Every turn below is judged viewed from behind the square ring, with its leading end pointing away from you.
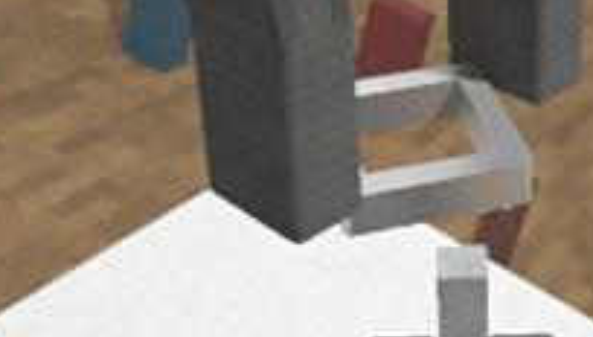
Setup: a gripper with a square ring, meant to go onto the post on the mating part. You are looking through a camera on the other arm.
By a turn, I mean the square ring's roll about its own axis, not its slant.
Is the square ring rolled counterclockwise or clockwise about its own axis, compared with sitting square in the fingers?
clockwise
